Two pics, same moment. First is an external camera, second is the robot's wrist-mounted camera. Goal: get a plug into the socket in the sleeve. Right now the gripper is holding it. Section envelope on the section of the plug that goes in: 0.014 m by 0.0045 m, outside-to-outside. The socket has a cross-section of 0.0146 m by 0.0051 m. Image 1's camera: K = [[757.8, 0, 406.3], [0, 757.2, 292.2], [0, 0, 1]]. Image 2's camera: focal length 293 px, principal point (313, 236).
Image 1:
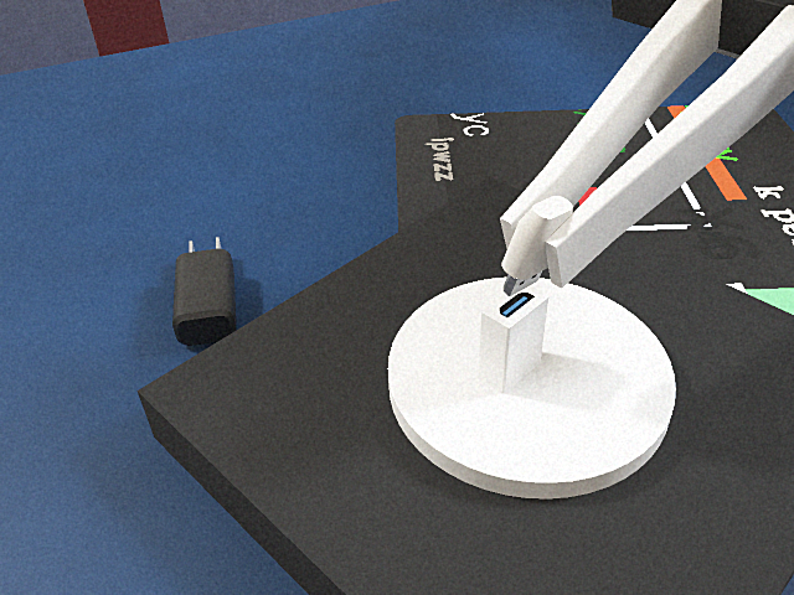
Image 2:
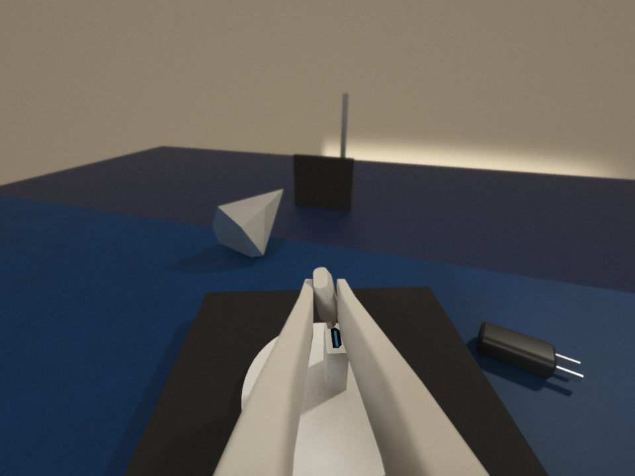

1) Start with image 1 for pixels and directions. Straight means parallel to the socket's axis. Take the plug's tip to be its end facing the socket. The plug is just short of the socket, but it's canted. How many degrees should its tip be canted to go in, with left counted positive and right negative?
-14°
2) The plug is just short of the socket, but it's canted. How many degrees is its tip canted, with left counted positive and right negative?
+14°
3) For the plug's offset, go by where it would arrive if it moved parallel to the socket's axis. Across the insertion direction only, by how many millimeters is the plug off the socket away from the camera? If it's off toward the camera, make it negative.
-4.2 mm
